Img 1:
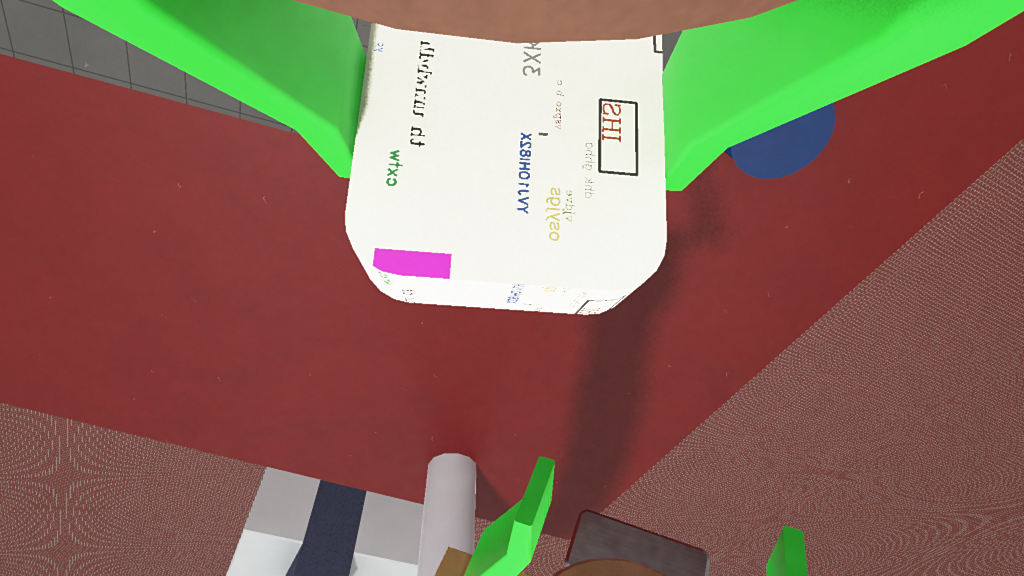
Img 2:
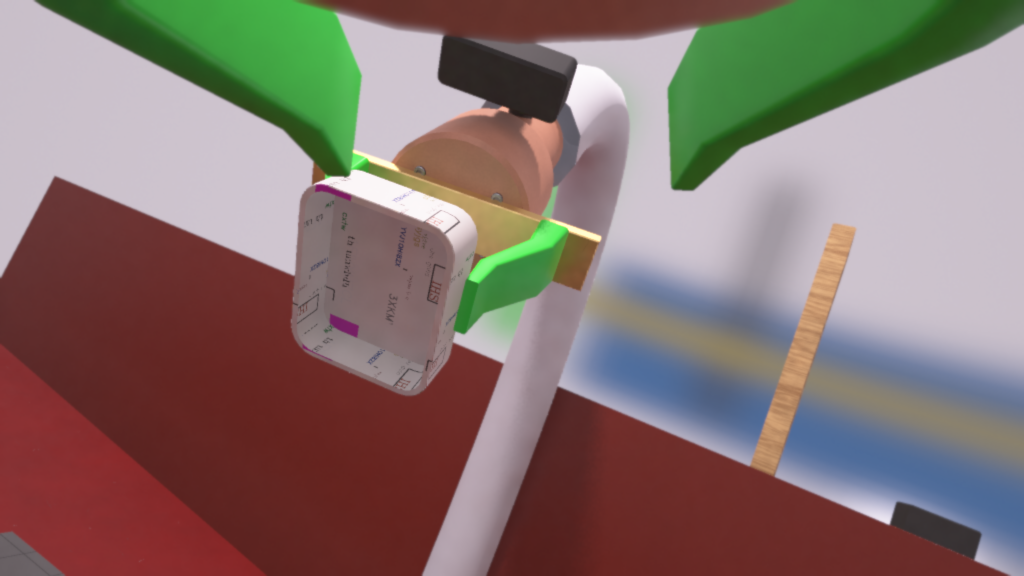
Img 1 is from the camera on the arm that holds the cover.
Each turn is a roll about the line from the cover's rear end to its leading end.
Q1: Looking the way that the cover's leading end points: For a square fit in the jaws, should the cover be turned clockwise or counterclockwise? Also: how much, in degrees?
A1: 0.9° counterclockwise
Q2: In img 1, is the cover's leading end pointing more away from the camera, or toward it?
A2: away
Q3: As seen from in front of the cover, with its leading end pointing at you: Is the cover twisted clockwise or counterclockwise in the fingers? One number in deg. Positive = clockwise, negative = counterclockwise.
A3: -0.9
